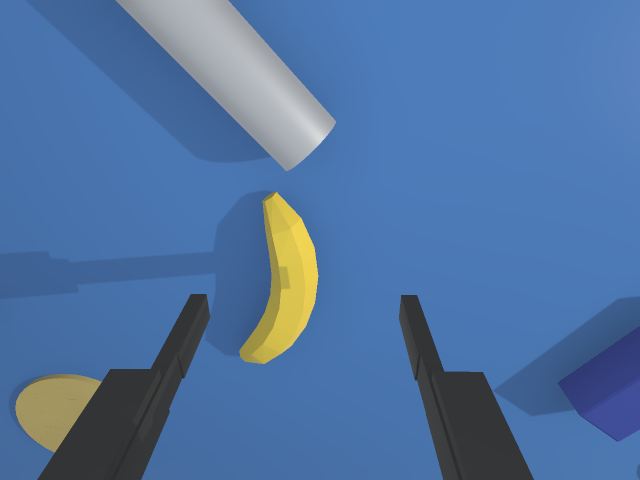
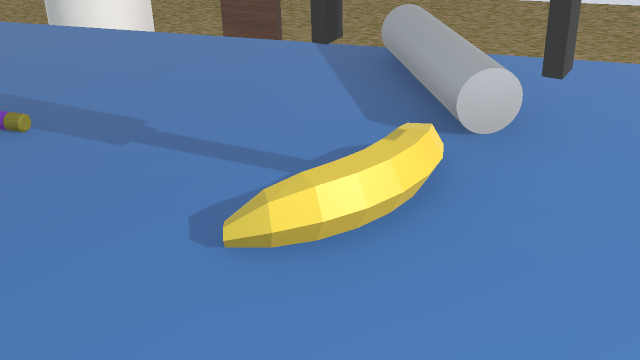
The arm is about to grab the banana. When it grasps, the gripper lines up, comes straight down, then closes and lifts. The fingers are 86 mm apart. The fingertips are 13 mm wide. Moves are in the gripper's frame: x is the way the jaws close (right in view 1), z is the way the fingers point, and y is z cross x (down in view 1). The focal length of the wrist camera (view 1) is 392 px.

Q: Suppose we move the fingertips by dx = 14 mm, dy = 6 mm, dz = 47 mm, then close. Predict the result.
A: It's held firmly, and lifts cleanly.

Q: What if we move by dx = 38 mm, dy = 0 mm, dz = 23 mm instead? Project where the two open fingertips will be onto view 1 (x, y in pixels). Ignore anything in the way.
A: (296, 278) and (469, 279)

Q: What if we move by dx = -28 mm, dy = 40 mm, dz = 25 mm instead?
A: (179, 337) and (334, 339)

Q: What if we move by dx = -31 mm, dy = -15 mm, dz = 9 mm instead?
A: (141, 267) and (330, 268)
